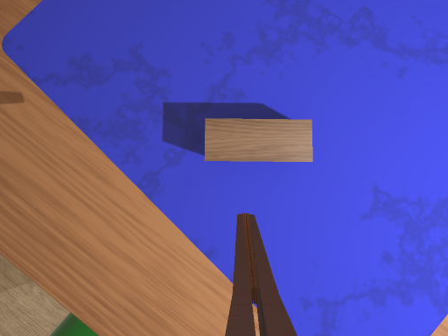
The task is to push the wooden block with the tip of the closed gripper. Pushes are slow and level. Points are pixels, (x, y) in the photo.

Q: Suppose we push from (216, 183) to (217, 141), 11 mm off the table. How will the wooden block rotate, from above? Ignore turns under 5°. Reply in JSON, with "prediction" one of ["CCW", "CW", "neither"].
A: {"prediction": "CW"}
